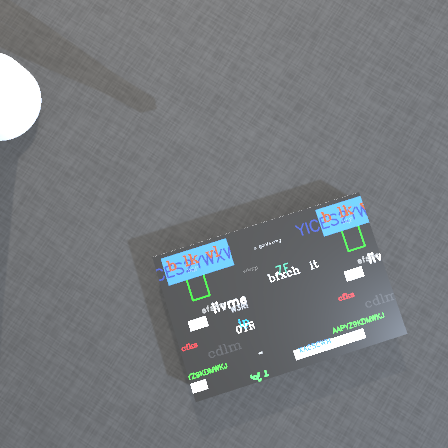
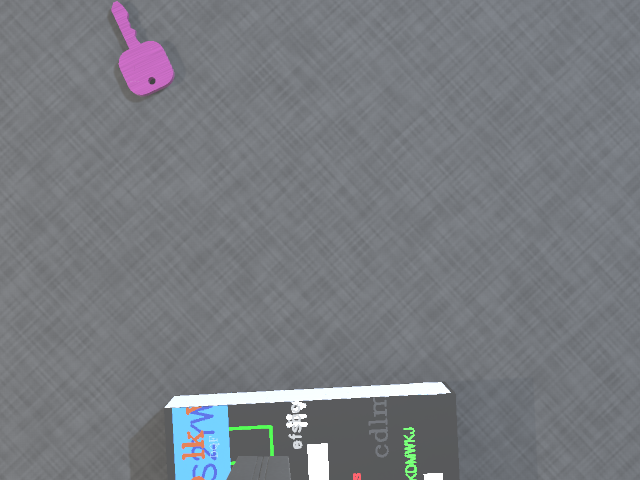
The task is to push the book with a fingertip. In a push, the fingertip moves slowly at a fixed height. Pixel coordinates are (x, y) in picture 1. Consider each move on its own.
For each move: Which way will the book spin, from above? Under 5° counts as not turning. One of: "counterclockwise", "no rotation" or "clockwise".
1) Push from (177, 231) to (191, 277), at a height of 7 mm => counterclockwise
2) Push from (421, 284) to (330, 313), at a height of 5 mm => clockwise
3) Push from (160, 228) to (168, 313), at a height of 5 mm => counterclockwise
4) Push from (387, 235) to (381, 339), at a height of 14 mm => clockwise
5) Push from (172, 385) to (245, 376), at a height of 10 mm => counterclockwise
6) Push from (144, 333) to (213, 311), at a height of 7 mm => no rotation
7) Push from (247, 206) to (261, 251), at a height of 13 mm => no rotation
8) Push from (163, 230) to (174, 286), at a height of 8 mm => counterclockwise
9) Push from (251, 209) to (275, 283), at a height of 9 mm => no rotation
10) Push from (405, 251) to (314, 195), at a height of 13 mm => counterclockwise
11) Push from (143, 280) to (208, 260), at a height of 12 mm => clockwise
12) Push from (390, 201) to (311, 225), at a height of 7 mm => counterclockwise
